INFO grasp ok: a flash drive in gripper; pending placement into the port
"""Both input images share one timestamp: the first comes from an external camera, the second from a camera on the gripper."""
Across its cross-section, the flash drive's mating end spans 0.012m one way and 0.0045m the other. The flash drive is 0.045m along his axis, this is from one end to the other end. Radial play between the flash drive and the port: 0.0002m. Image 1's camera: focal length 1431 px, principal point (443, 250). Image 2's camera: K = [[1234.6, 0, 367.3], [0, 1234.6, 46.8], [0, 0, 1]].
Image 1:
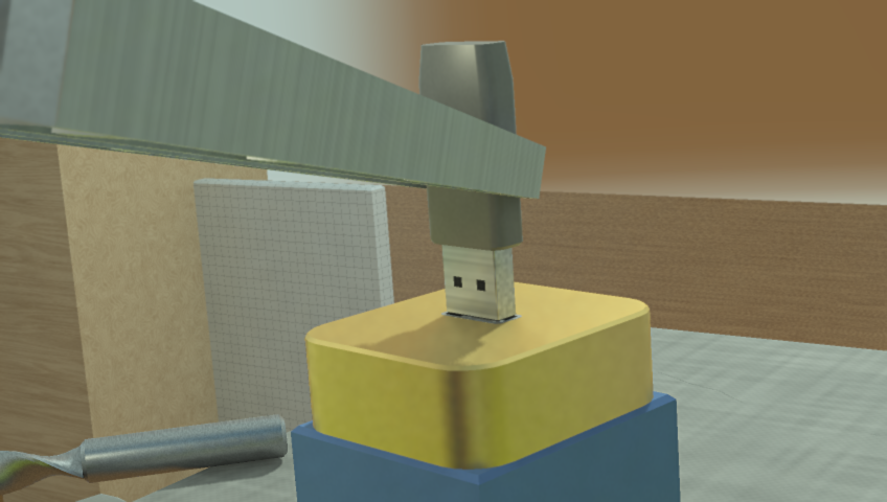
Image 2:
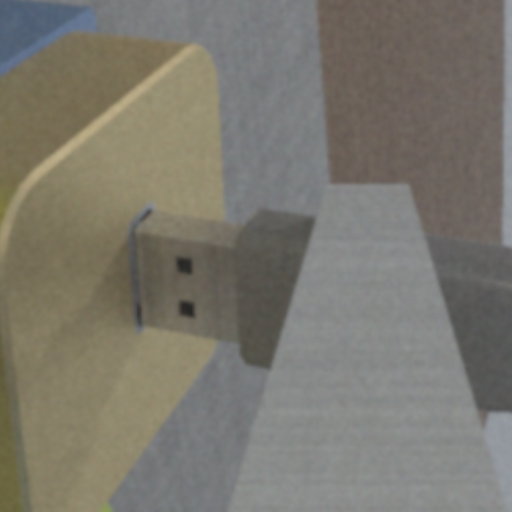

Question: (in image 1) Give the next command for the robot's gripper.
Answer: It's lined up and straight, so push it straight in.
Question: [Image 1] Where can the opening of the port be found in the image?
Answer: (481, 315)
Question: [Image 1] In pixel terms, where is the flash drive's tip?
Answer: (481, 314)
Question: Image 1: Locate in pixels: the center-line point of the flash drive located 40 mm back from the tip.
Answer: (464, 72)
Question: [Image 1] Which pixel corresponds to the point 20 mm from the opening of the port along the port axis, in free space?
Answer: (473, 196)
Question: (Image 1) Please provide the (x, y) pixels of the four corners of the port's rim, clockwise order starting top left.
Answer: (444, 313), (464, 307), (518, 316), (498, 323)
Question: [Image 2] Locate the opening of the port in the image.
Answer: (144, 267)
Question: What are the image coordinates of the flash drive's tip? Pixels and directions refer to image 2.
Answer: (146, 268)
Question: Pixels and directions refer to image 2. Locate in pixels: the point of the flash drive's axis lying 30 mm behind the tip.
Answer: (415, 314)
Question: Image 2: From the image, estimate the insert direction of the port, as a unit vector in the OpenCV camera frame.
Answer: [-0.96, -0.10, 0.27]
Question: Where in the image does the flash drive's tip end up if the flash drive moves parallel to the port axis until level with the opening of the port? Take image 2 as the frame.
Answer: (144, 267)
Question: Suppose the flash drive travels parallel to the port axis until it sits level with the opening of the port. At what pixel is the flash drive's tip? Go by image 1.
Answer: (481, 315)
